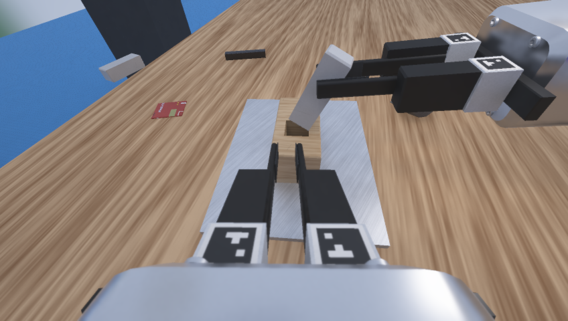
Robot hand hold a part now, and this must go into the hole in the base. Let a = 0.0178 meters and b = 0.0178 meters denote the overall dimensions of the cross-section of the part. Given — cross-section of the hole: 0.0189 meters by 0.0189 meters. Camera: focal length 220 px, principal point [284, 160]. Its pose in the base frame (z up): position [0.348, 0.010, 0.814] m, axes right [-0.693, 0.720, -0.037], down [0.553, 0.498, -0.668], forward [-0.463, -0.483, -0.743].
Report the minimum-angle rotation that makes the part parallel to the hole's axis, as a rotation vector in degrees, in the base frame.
[19, 16, 0]
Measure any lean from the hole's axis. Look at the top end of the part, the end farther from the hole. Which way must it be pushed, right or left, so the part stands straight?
Left
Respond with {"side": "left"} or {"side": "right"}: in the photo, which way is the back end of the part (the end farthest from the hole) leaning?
{"side": "right"}
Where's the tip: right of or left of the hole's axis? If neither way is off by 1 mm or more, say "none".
Right
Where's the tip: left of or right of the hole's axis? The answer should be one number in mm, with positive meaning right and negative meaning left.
3.1
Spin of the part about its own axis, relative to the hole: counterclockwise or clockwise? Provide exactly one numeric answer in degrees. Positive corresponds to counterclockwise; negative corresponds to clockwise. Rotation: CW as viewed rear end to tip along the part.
-15.1
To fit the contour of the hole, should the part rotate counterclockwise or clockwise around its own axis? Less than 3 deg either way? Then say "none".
Counterclockwise
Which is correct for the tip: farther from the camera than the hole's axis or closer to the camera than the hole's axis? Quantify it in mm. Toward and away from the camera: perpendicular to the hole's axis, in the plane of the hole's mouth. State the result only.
4.2 mm farther
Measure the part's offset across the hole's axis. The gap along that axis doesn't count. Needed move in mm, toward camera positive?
4.2 mm
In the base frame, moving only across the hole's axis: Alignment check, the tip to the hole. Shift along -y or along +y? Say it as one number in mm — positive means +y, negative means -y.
0.4
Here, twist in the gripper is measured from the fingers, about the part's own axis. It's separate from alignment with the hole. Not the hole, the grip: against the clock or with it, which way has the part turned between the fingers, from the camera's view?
with
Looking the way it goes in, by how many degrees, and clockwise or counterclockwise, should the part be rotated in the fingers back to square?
It should be rotated 14.2° counterclockwise back to square.
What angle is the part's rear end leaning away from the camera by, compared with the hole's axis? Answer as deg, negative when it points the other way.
-0.8
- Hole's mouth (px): [296, 128]
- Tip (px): [301, 120]
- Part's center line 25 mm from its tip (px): [316, 94]
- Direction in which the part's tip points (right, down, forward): [-0.39, 0.59, 0.71]
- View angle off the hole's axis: 50.3 deg
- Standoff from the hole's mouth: 4.7 mm
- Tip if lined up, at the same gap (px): [297, 123]
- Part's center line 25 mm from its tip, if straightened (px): [301, 91]
